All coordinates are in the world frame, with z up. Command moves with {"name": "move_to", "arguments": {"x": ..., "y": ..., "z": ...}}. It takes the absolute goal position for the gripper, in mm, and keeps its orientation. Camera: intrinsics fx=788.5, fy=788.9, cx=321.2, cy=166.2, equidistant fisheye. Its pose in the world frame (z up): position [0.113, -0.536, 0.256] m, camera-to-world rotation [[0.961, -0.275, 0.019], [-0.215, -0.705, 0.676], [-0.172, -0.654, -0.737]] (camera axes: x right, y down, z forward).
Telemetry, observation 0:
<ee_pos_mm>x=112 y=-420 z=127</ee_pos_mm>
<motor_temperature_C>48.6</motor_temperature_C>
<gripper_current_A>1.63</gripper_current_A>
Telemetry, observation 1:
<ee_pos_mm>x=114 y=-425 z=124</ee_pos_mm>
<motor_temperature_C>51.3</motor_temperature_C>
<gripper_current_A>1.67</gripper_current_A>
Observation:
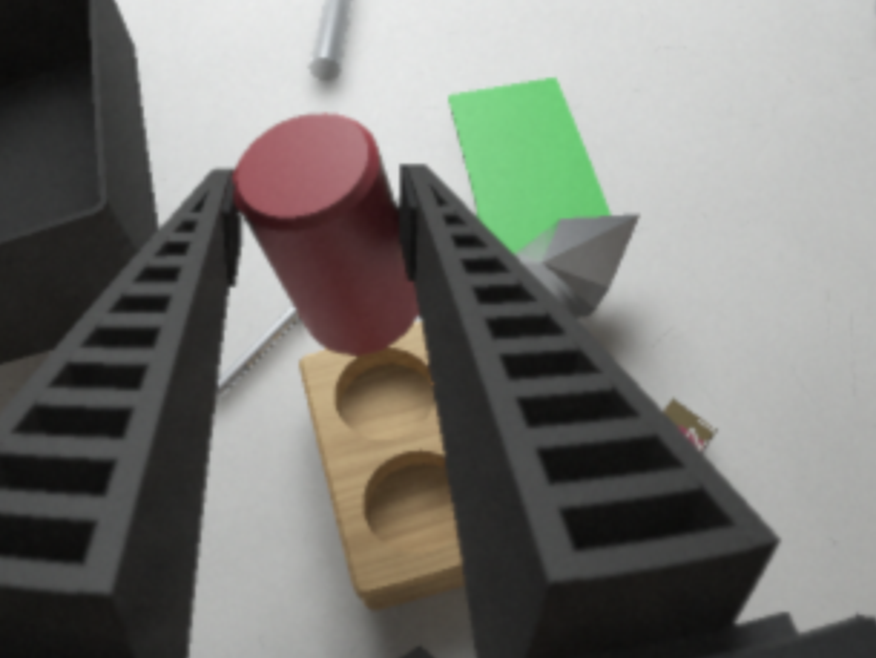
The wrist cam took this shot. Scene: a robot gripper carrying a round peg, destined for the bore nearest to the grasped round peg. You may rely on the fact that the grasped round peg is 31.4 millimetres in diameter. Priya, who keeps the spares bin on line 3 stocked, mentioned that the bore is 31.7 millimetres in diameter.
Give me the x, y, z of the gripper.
x=114 y=-425 z=124
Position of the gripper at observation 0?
x=112 y=-420 z=127
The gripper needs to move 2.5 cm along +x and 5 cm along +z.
{"name": "move_to", "arguments": {"x": 139, "y": -425, "z": 174}}
